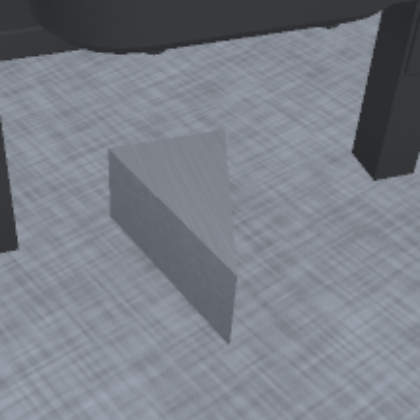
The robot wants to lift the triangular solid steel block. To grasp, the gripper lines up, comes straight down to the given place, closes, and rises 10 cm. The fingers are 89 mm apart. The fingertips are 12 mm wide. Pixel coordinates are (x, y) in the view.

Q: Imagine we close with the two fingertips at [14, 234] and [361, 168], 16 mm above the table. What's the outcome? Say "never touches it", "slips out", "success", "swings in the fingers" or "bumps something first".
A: success
